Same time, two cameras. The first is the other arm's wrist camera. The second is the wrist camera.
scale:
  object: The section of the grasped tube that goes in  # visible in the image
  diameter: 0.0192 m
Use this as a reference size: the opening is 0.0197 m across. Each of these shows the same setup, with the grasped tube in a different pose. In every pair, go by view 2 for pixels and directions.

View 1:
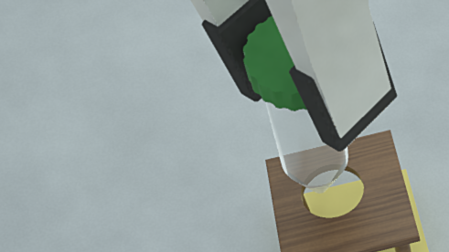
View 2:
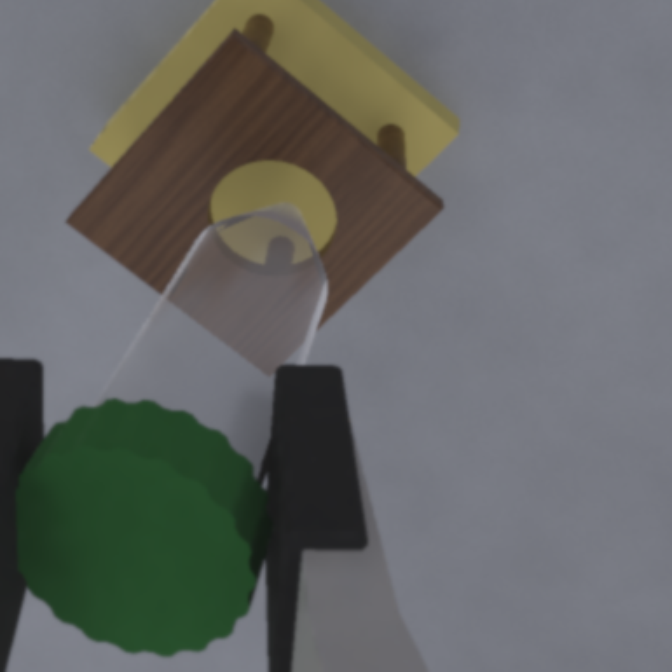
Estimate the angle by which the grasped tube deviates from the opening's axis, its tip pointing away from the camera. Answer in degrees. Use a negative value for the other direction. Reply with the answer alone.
-2

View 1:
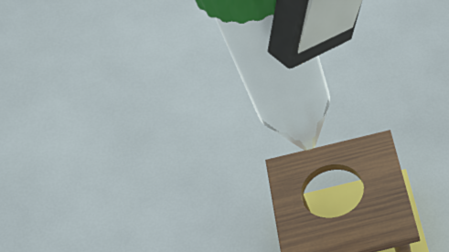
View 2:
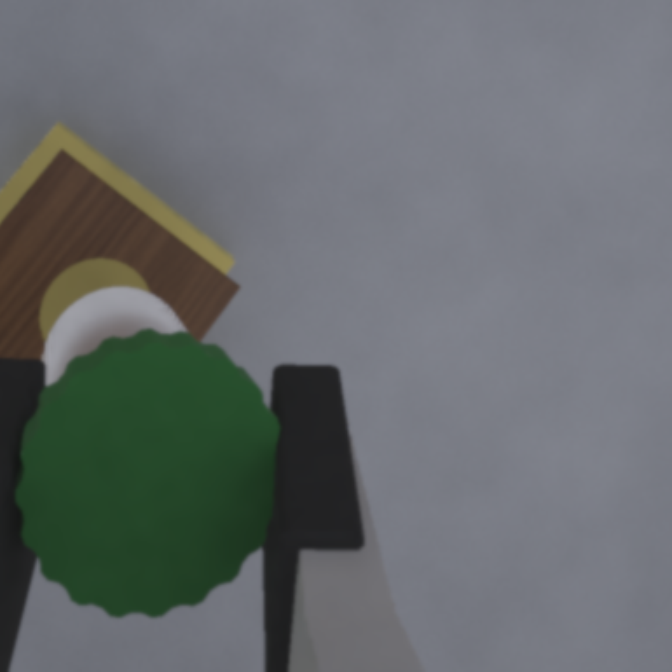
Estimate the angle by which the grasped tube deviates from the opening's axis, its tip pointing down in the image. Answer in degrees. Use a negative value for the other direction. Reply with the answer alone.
0
